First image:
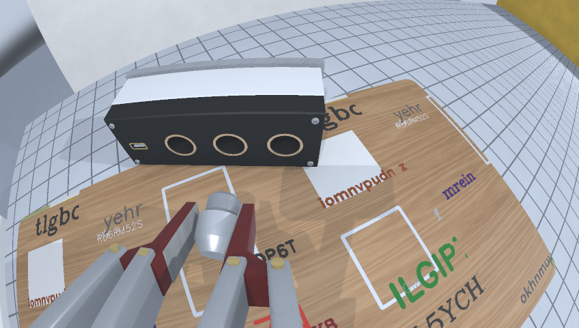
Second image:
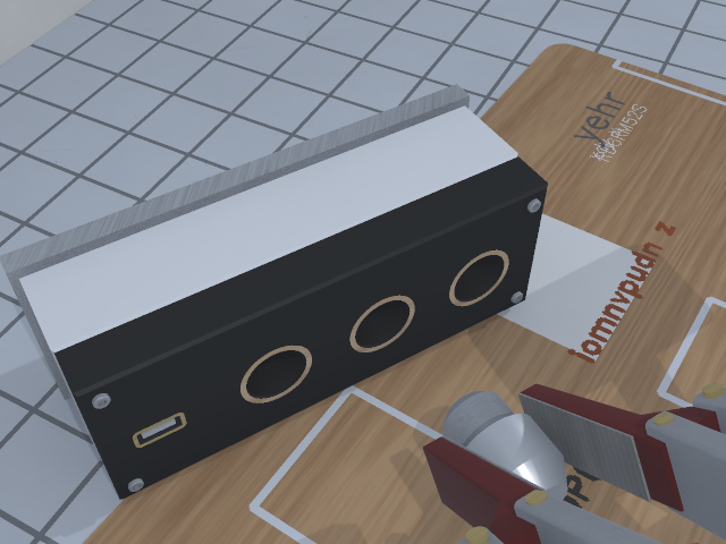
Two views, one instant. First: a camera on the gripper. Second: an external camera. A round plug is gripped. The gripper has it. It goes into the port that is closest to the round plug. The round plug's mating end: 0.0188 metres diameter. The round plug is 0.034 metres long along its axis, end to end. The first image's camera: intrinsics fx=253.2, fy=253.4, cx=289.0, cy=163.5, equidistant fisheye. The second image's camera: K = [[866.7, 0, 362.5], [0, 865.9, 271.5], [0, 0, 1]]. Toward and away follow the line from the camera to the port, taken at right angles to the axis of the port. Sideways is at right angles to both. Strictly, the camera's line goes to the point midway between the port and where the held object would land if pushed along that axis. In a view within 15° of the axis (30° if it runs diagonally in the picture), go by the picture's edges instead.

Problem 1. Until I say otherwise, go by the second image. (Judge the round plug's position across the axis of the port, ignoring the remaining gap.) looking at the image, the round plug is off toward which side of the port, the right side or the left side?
the right side

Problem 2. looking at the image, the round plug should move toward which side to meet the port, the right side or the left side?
the left side

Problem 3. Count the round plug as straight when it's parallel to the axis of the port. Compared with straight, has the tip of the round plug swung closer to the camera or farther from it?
farther
